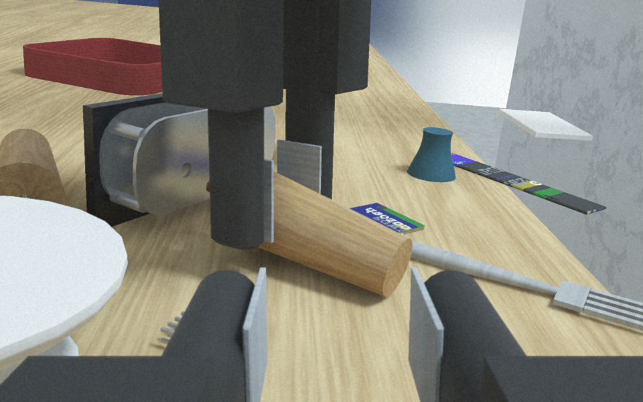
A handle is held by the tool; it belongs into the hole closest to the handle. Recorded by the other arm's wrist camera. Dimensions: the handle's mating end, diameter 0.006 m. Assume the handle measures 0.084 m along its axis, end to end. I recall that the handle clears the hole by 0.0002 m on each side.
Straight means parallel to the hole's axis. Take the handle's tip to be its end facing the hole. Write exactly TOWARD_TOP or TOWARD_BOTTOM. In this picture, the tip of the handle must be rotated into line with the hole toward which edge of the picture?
TOWARD_BOTTOM
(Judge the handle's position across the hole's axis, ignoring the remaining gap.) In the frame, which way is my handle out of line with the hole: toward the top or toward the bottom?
bottom
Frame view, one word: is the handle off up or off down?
down
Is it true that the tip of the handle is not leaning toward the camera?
No
